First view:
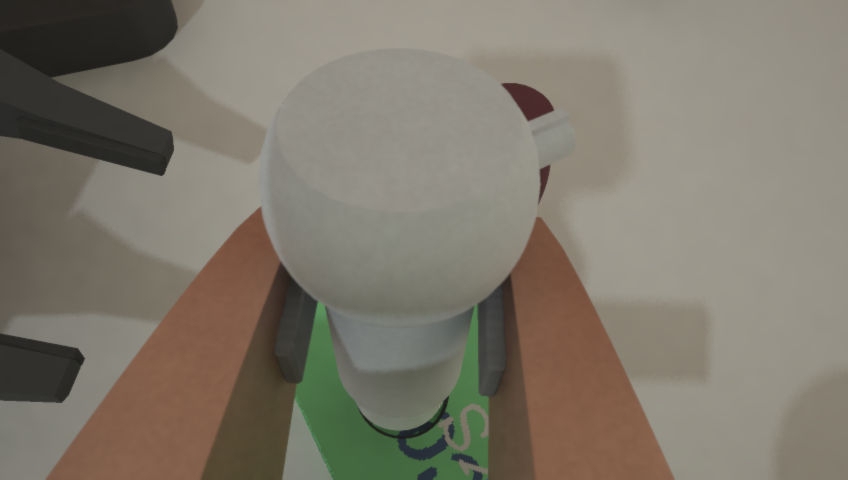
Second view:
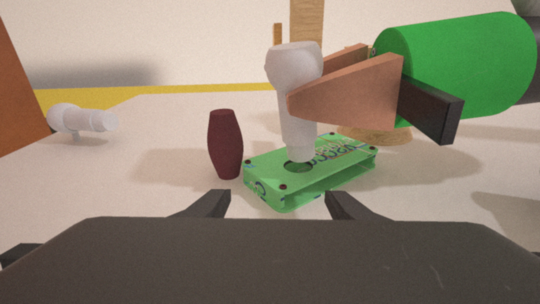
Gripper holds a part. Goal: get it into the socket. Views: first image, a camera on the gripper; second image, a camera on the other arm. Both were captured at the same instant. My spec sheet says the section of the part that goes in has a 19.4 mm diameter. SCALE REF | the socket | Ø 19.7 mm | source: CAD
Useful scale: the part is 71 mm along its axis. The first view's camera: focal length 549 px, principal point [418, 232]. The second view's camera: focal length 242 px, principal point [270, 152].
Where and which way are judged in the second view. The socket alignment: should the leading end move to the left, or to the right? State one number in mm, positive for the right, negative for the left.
-2
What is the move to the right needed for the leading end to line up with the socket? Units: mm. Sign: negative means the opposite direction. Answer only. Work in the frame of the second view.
-2
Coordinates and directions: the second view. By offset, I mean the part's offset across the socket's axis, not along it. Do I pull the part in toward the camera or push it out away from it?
Push it out away from the camera, 1 mm.
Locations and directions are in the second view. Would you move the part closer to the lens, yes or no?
No
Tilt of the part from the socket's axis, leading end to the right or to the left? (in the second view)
right
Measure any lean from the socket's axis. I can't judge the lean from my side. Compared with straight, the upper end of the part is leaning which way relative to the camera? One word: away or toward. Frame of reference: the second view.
toward
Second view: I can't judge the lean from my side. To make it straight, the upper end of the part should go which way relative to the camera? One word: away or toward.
away
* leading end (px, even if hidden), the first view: [399, 385]
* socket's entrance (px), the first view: [402, 389]
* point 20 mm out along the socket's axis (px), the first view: [410, 360]
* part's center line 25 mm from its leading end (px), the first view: [399, 328]
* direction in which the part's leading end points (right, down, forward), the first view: [-0.03, 0.62, 0.79]
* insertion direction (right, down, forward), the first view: [-0.11, 0.52, 0.85]
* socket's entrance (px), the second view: [298, 165]
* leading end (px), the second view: [301, 155]
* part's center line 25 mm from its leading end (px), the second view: [298, 122]
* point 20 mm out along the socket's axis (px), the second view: [298, 139]
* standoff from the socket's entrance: 9 mm
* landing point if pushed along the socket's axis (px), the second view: [300, 166]
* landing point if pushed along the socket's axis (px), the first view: [396, 396]
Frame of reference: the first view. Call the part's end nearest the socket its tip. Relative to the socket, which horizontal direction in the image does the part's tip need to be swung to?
Left
